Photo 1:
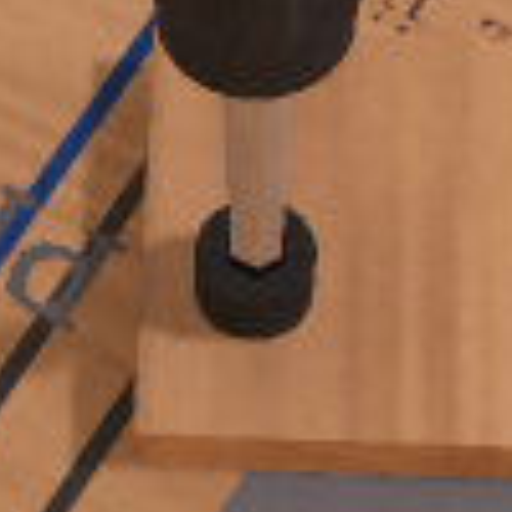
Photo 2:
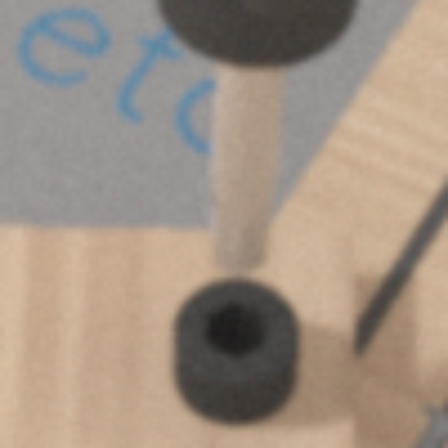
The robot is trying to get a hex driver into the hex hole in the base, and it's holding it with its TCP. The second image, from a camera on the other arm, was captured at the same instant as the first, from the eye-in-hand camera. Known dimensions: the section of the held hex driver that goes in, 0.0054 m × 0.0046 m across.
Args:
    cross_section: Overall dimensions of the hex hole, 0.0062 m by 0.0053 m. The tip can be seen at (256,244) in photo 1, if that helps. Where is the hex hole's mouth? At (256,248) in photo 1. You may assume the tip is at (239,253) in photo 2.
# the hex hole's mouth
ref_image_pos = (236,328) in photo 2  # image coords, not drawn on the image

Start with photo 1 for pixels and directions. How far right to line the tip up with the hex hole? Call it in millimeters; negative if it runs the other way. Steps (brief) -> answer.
Tip at (256,244), hex hole at (256,248)
Gap along the axis ≈ 6.5 mm
Pushed straight in, it lands at (254,280)
Its miss has a component of 0.1 px left
Scale that way ≈ 10.76 px/mm
Offset = 0.1 / 10.76 = 0.0 mm
So: 0.0
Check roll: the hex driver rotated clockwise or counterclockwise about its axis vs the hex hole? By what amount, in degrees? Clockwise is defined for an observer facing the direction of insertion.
Counterclockwise, 1°
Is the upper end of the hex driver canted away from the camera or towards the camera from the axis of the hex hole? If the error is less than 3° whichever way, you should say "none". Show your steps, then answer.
If it were straight, the hex driver would be seen about 31° from end-on
It's seen about 31° from end-on
Its upper end leans 31 - 31 = 0°
So: none
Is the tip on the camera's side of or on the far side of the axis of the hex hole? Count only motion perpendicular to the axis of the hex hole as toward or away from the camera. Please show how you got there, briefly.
Photo 1: tip at (256,244), hex hole at (256,248)
Photo 2: tip at (239,253), hex hole at (236,328)
Let g be the gap along the axis, d the offset away from photo 1's camera, and s the offset to the right in photo 1
s ≈ 0.0 mm
In photo 1 it looks 0.4 mm out along the axis: 0.52 g + 0.85 d = 0.4
In photo 2 it looks 6.5 mm out along the axis: 0.55 g - 0.83 d + 0.02 s = 6.5
Solving: g = 6.5 mm, d = -3.5 mm
So: Camera's side
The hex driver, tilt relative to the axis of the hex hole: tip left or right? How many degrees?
Right, 2°
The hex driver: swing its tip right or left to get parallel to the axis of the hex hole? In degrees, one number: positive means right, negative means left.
-2
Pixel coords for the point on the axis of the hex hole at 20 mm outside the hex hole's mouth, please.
(263,125)
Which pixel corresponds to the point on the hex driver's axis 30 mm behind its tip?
(256,45)
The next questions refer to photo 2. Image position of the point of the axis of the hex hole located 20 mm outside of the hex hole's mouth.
(239,193)
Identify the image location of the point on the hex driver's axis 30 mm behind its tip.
(254,24)
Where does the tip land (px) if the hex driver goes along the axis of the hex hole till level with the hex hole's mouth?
(238,295)
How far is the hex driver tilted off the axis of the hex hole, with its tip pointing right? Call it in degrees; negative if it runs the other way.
-2
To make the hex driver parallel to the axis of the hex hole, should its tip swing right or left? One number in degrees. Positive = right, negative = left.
+2
